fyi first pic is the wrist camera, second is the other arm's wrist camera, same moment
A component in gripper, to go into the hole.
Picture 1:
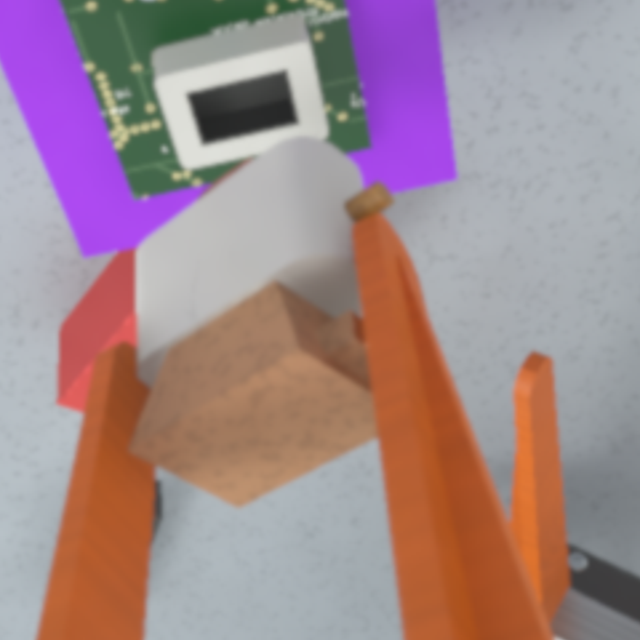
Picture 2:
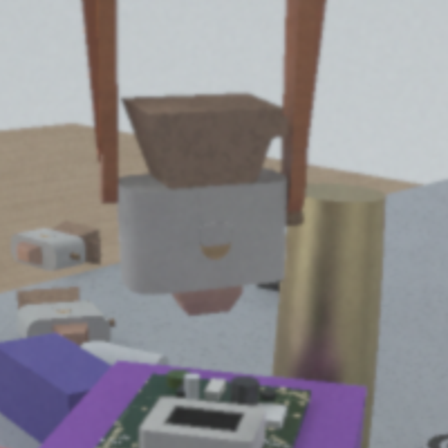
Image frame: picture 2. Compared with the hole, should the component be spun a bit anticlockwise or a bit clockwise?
clockwise
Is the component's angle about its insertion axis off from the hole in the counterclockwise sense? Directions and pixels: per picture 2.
Yes.
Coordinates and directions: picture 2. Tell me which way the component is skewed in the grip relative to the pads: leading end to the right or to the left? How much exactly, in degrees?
right, 4°
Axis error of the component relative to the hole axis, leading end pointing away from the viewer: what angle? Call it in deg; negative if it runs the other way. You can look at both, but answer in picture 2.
3
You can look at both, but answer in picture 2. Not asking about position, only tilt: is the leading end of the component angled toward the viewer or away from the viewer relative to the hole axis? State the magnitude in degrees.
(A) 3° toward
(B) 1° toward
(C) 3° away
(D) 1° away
C
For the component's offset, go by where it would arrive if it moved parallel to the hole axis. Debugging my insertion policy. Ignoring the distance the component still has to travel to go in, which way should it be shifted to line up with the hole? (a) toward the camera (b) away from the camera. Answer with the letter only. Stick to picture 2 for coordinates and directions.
a
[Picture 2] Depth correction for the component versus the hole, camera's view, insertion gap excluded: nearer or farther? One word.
nearer
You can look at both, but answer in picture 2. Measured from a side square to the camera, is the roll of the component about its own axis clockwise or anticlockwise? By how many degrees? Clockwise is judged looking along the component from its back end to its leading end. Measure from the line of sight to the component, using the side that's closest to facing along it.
anticlockwise, 19°
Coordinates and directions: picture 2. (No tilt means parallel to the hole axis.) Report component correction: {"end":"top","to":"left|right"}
{"end":"top","to":"right"}
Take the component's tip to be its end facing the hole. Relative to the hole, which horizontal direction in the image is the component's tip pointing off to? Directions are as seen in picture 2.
Right
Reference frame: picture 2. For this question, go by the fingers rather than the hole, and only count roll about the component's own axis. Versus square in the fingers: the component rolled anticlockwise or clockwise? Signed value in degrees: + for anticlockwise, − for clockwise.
12
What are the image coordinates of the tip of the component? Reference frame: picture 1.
x=240, y=184
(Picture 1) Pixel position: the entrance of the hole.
x=243, y=108
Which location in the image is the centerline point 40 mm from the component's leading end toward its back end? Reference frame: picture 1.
x=264, y=414
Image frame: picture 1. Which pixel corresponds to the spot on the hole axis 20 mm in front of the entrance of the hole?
x=255, y=189
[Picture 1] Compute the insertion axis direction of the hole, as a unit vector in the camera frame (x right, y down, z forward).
[0.02, -0.66, 0.75]
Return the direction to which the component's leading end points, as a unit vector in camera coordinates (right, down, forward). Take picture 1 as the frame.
[0.03, -0.70, 0.71]
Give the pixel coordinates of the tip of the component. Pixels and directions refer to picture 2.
x=204, y=309
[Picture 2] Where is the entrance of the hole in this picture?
x=204, y=418
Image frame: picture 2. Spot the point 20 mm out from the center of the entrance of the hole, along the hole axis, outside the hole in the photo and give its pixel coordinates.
x=206, y=333
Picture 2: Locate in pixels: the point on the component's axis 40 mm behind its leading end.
x=201, y=118
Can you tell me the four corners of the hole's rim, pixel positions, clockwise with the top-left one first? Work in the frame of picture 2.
x=176, y=405, x=244, y=413, x=235, y=431, x=164, y=423
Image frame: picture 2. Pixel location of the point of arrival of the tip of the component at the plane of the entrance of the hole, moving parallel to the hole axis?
x=202, y=409
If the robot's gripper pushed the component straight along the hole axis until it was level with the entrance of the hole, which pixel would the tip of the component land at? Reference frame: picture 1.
x=227, y=87
